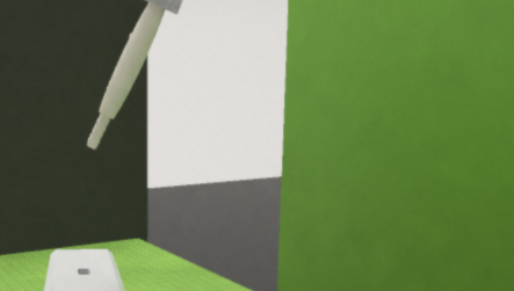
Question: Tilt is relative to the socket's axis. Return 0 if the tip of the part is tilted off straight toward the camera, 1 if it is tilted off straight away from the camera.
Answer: 1
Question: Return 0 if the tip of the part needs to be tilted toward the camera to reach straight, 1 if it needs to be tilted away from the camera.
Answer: 0
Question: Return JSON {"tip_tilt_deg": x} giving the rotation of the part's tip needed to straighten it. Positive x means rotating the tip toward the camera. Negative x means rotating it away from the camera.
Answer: {"tip_tilt_deg": 14}
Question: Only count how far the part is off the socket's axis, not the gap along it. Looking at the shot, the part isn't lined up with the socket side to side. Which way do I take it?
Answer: Left
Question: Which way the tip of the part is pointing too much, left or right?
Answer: It points too much to the left.
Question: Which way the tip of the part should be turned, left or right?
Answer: It should be turned to the right.
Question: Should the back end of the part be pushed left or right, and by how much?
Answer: Left, 24°
